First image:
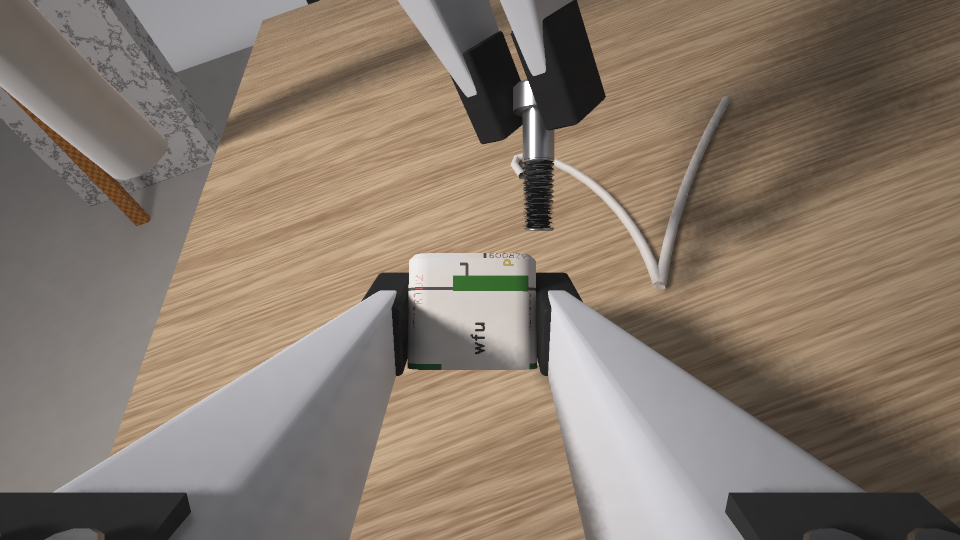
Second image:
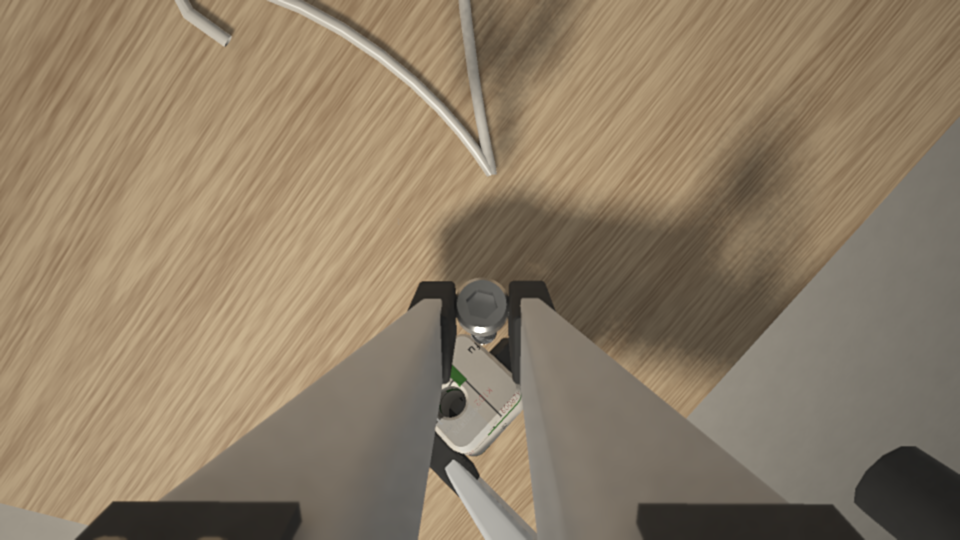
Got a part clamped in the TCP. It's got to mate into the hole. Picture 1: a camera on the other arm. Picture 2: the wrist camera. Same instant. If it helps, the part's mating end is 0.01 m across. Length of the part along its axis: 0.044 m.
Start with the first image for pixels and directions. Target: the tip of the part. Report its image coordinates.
(538, 230)

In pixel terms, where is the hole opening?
(452, 261)

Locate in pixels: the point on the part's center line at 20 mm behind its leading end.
(538, 164)

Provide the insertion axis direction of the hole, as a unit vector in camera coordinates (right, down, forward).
[0.00, 0.99, -0.11]

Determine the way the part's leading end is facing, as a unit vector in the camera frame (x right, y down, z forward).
[0.01, 1.00, 0.07]

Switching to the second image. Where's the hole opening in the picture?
(450, 401)

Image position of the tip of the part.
(483, 331)

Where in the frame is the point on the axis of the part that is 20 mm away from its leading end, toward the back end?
(482, 320)

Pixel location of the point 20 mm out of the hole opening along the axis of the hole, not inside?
(438, 390)

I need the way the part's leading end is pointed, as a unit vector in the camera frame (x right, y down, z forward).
[0.02, 0.30, 0.95]

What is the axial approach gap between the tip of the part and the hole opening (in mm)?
10.2

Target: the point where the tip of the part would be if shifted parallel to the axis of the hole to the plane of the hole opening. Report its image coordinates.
(487, 339)

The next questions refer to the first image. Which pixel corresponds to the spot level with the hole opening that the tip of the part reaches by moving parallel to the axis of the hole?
(538, 263)

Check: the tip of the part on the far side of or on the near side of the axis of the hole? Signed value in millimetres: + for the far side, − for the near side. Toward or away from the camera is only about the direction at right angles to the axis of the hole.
+7.2

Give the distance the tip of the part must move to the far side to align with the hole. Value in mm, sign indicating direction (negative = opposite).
-7.2

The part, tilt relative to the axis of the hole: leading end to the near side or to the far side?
far side

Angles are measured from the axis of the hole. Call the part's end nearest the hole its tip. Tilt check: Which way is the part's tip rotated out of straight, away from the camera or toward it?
The tip is rotated 10° away from the camera.

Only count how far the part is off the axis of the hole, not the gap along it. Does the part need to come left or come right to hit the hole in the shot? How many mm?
Left, 25.6 mm
